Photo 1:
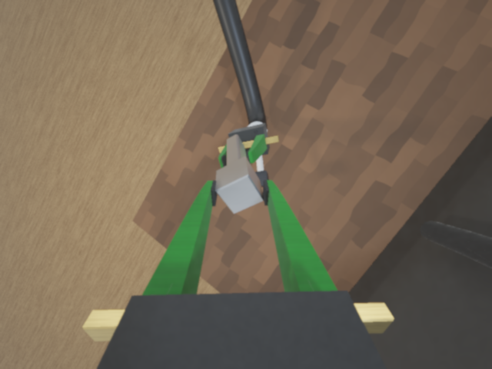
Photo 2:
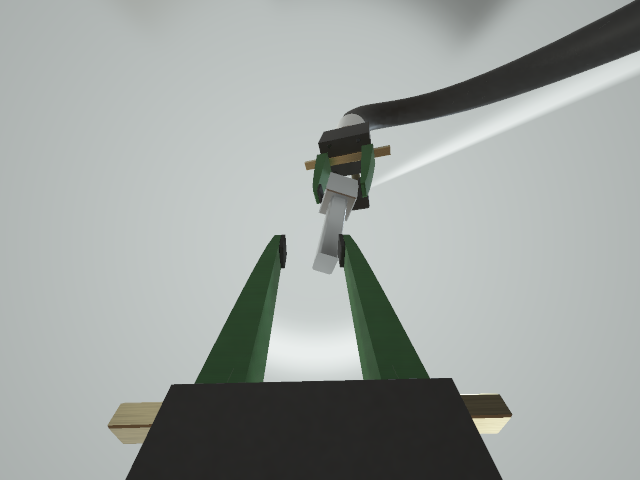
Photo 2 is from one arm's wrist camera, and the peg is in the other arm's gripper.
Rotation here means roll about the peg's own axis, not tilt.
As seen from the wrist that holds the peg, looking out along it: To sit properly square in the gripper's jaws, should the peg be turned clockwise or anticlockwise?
clockwise
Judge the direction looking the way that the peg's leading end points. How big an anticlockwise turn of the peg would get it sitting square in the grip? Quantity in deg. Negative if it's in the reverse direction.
-28
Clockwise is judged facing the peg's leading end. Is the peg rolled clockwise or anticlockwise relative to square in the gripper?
clockwise
